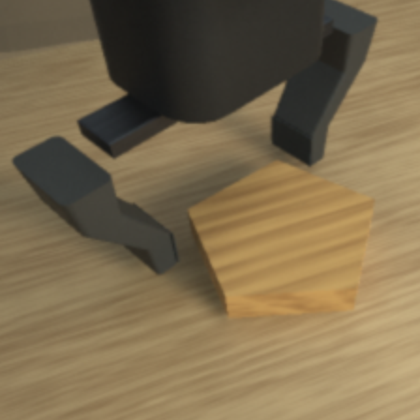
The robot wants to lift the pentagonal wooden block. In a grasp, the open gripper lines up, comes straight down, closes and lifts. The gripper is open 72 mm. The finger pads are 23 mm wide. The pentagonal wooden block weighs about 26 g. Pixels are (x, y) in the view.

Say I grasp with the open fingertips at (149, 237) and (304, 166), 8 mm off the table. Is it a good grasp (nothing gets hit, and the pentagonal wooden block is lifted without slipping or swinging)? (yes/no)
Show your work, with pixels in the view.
Way in: clear.
The fingers overlap it by 4 mm from their tips.
Width at the pads: 53 mm
Once gripped, the pads press on it about 20° from head-on.
Weight: about 26 g
Center of mass: (284, 238), 24 mm horizontally from the middle of where it's gripped
The pads can hold that.
Answer: yes
